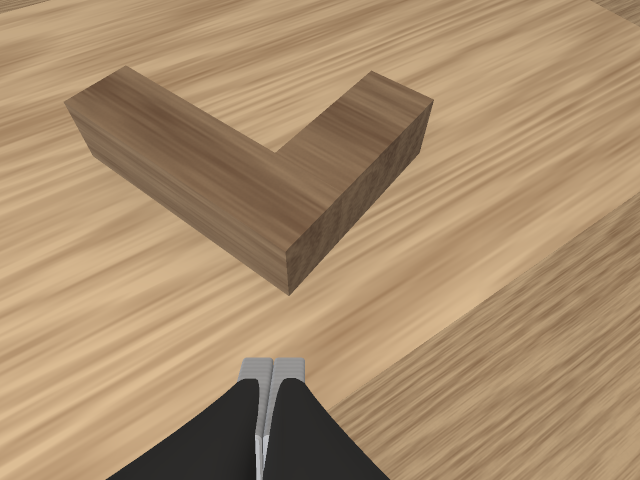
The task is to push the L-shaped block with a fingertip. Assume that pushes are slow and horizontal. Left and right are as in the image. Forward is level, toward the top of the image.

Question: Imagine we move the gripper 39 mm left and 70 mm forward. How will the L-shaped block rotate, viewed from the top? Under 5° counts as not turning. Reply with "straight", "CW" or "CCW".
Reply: CW

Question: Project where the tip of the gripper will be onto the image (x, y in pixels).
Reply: (178, 186)

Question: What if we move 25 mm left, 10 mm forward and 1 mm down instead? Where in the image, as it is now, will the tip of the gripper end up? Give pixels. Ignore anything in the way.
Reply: (190, 346)

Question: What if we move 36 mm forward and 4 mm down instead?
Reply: (281, 274)

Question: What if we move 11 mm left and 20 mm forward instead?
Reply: (240, 312)
